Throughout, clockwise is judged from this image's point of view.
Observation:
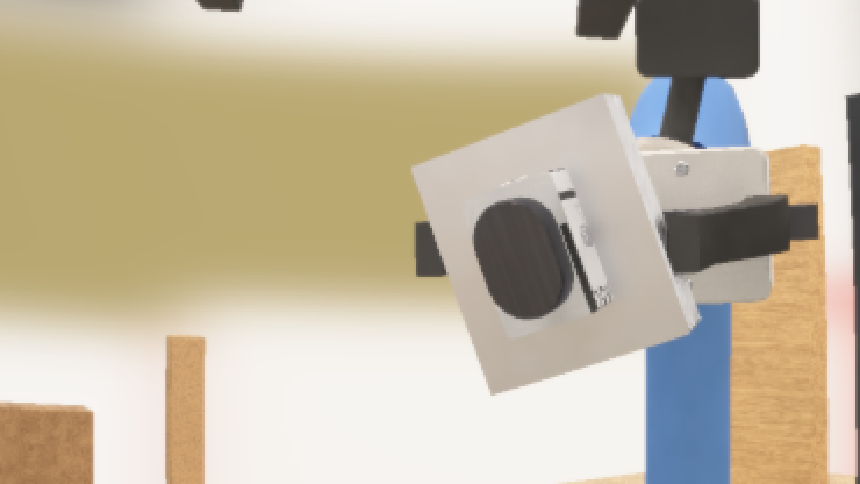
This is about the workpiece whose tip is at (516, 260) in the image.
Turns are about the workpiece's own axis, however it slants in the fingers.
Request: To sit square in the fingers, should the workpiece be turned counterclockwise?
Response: No

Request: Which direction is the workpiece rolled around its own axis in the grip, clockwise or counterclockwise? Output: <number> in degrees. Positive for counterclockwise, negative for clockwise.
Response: 17.8

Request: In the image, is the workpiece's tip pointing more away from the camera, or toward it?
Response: Toward
